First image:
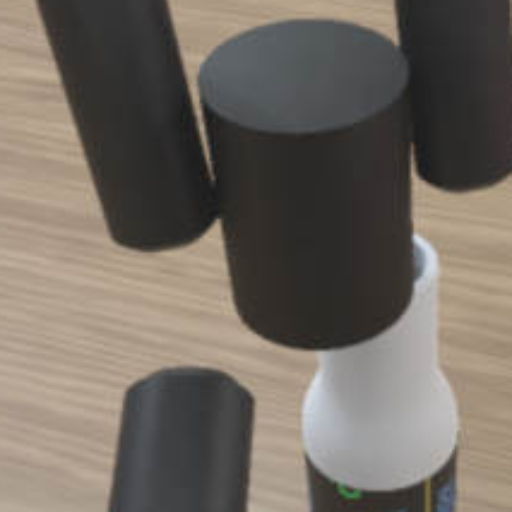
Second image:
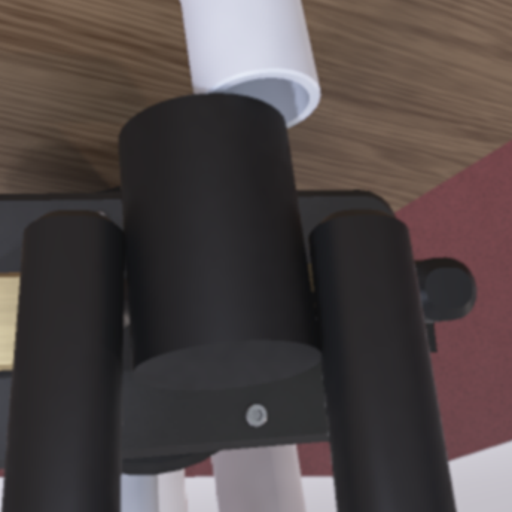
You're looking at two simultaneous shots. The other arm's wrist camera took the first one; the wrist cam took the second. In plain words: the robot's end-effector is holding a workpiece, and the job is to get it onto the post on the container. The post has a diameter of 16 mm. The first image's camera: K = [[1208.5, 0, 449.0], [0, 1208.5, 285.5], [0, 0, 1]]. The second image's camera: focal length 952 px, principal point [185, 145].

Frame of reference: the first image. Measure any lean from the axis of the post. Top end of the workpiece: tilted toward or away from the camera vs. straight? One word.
toward

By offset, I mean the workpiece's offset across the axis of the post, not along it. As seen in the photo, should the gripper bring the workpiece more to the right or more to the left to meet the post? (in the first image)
It should bring it more to the right.

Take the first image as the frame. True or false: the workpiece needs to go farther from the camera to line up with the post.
True

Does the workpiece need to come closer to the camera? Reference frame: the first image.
No.
